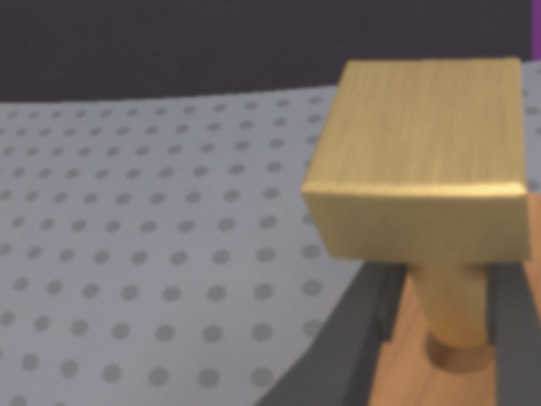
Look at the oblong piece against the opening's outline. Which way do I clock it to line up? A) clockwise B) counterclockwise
A
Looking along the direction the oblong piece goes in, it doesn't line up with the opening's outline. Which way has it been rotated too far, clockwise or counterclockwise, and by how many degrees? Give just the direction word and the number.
counterclockwise 17
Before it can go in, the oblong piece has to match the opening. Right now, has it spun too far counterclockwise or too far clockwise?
counterclockwise
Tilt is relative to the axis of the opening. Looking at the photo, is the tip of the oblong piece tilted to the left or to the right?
To the right.
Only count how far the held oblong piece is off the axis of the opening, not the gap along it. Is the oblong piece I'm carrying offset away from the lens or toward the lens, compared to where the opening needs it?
It's offset away from the lens.
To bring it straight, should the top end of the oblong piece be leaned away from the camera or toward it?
Lean it 6 degrees away from the camera.
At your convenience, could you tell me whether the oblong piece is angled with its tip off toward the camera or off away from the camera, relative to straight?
Away
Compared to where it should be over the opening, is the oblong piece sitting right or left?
right
